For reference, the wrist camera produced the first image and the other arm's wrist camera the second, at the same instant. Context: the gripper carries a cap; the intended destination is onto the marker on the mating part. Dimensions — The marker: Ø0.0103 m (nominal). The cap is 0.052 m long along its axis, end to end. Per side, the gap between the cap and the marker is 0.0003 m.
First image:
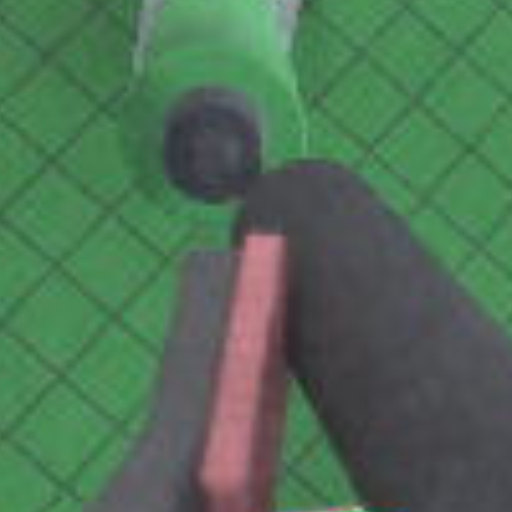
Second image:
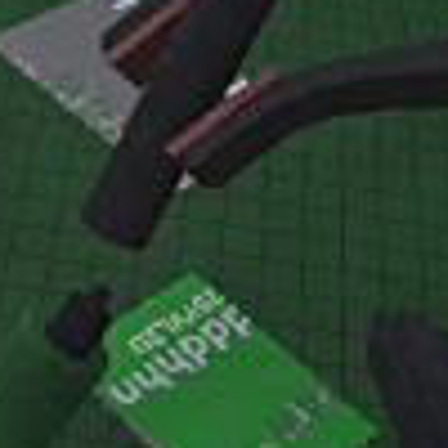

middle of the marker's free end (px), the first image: (212, 168)
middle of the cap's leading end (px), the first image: (306, 232)
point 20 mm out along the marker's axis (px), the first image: (210, 232)
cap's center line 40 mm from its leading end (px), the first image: (459, 446)
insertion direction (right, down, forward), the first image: [-0.13, -0.30, 0.95]
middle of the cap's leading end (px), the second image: (112, 230)
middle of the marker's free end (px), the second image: (104, 289)
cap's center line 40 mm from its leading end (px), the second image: (214, 34)
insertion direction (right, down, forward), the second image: [-0.50, 0.73, 0.47]
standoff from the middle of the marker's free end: 6.8 mm
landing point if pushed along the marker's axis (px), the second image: (93, 258)
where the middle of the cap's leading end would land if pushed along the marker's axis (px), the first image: (302, 210)
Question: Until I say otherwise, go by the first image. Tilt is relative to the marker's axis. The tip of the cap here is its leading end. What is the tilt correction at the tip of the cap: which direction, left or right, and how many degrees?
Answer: Right, 10°
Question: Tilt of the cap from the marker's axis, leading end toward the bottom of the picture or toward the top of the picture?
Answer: up
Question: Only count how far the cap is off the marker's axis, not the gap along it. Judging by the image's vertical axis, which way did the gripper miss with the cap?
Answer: Down
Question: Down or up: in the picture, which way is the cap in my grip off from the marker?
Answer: down
